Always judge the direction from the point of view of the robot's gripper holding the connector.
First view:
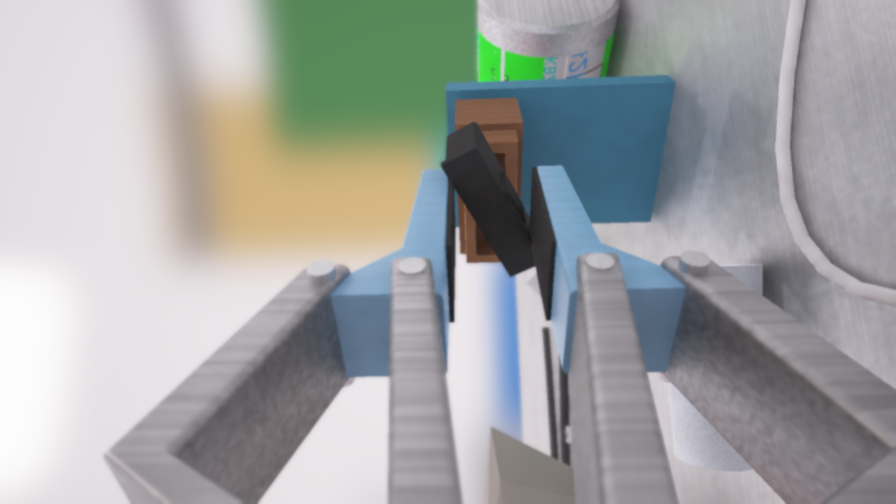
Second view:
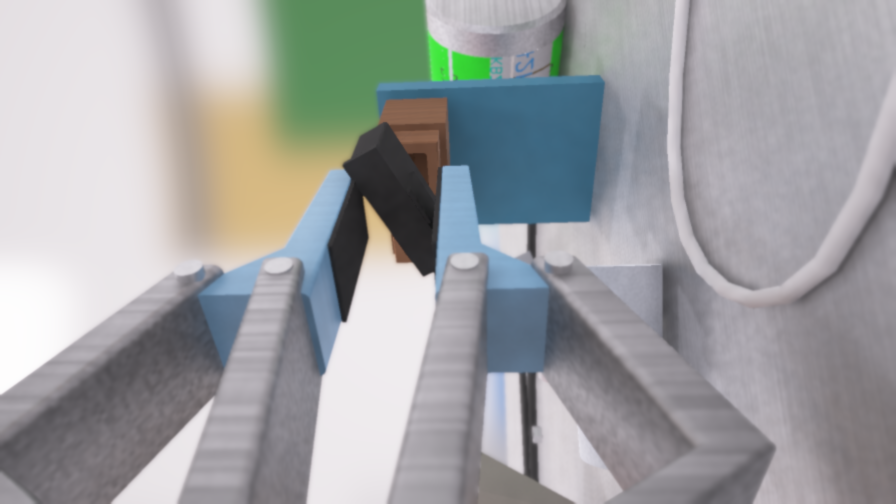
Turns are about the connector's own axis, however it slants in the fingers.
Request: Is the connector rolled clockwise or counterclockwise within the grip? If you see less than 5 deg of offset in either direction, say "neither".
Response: Counterclockwise
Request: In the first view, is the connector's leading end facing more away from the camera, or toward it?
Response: Away
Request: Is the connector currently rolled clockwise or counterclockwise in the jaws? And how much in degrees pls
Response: 27 deg counterclockwise
